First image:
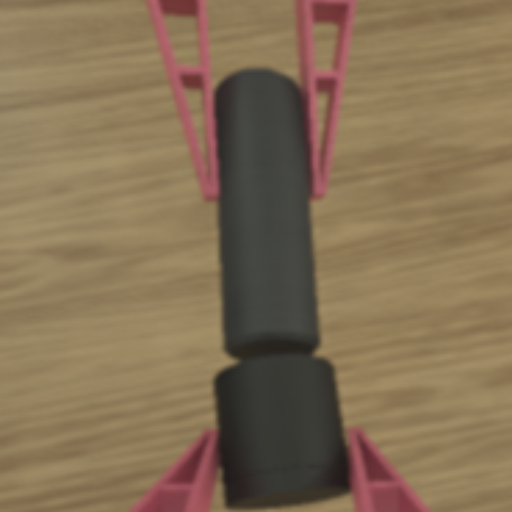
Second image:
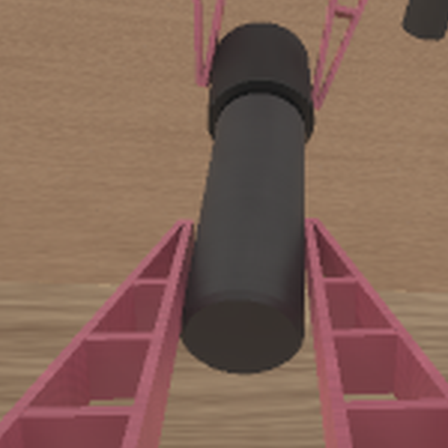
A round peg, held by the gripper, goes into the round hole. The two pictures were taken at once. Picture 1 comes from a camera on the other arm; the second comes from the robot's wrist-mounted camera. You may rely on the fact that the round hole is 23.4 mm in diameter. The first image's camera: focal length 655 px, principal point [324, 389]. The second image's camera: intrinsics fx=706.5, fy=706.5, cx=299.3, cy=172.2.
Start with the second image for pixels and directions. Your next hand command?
Swing the round peg's back end 3 degrees to the right and 4 degrees further from the camera, pivoting on its tip. Move the round peg 1.9 mm further from the camera. Then push it straight in.
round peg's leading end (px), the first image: [272, 352]
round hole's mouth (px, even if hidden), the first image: [274, 374]
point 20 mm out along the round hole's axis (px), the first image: [264, 297]
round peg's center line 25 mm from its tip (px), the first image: [266, 254]
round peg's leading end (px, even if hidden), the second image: [261, 129]
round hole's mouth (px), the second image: [261, 124]
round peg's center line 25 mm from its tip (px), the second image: [255, 188]
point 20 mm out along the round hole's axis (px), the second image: [261, 172]
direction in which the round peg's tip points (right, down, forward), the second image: [0.01, -0.60, 0.80]
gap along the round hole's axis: 4.9 mm
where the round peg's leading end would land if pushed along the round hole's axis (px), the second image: [261, 118]
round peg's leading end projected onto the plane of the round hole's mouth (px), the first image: [274, 372]

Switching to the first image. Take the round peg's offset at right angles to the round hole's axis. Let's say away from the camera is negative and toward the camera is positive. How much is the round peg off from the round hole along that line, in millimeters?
+1.9 mm
